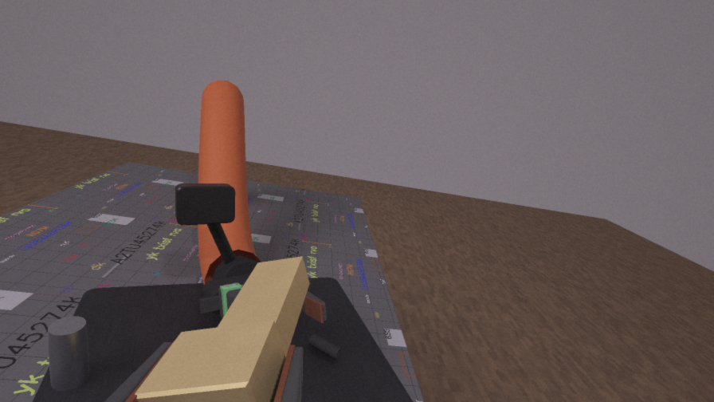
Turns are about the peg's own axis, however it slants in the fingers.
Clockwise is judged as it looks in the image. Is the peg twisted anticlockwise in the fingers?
yes
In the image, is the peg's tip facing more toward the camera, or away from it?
away
